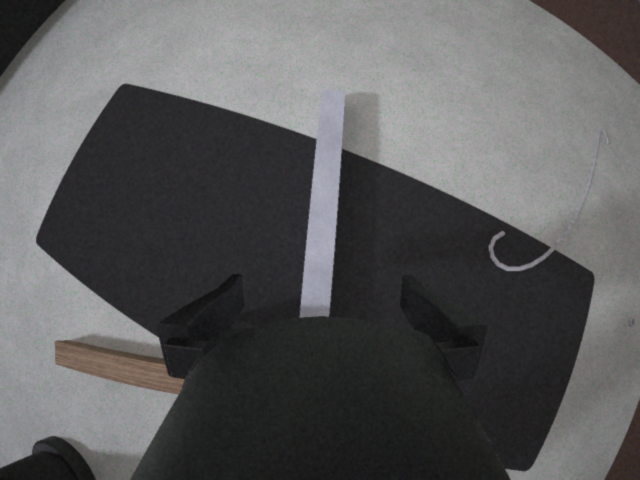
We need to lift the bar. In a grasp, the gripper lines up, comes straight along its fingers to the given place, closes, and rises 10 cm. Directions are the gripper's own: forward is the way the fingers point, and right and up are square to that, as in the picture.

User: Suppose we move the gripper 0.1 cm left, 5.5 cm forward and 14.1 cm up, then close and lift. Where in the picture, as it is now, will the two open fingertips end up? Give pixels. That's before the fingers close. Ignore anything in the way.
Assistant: [257, 68] and [385, 69]

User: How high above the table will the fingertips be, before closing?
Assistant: 7.1 cm

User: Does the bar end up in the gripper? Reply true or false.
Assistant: false

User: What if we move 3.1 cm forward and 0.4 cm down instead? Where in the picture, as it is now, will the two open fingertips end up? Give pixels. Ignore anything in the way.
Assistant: [255, 278] and [390, 278]

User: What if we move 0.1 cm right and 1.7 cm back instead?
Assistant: [236, 302] and [409, 303]
